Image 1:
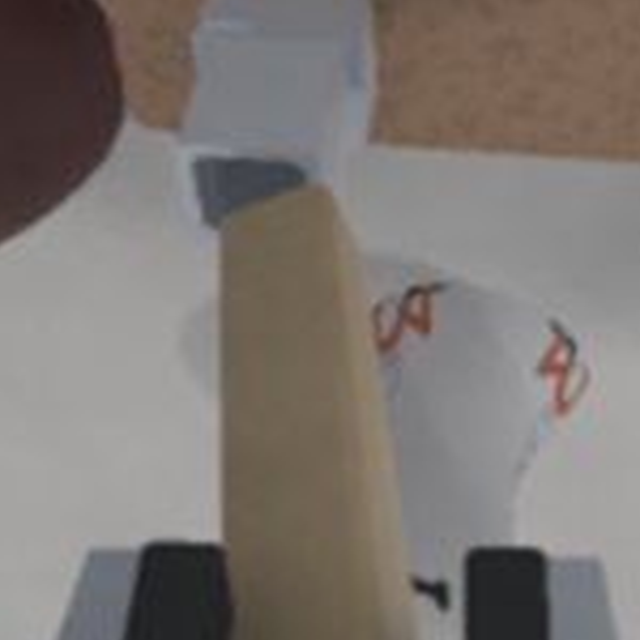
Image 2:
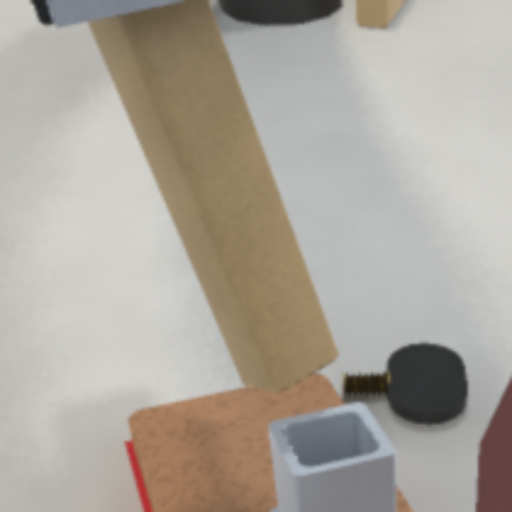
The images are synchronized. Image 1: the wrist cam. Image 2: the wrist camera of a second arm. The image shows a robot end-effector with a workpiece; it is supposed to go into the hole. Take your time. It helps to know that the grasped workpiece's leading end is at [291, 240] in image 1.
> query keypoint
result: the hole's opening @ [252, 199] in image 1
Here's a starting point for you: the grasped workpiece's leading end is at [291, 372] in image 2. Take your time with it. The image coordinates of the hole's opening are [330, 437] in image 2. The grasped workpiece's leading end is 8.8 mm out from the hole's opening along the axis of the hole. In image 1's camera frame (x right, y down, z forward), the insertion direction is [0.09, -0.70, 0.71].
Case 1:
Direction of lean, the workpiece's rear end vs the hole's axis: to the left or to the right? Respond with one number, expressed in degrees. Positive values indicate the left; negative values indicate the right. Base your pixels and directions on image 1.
-9.8

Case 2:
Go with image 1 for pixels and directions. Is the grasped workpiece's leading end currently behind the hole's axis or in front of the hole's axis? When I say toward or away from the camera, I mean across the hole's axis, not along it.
In front

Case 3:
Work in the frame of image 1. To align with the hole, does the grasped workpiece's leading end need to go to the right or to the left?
Left

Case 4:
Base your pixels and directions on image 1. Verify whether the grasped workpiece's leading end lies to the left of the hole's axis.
No

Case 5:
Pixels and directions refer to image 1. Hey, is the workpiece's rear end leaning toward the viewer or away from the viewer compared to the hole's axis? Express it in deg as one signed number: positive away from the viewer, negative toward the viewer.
-16.3

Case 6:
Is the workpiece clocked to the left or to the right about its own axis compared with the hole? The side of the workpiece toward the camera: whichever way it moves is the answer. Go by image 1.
Left

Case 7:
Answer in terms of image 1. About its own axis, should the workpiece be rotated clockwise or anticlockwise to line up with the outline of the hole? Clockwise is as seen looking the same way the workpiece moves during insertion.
Clockwise

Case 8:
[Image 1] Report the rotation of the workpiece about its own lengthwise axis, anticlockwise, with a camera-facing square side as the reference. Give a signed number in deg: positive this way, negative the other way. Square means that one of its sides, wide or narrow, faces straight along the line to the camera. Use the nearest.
19.4
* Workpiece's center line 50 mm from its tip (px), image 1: [321, 621]
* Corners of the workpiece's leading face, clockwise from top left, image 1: [220, 219], [320, 181], [361, 261], [264, 297]
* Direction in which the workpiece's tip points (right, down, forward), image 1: [-0.15, -0.51, 0.85]
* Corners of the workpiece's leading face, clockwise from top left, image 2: [244, 385], [301, 352], [340, 358], [280, 393]
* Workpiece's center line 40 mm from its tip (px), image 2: [180, 93]
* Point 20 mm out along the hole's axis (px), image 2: [321, 315]
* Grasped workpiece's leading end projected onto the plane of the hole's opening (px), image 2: [296, 421]
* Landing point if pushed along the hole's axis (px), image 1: [306, 180]

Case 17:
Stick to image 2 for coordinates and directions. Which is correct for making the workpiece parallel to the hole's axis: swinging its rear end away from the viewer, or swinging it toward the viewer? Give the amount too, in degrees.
Toward, 10.3°

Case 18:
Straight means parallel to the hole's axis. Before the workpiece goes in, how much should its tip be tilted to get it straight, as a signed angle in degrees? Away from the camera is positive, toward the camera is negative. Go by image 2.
+10.3°
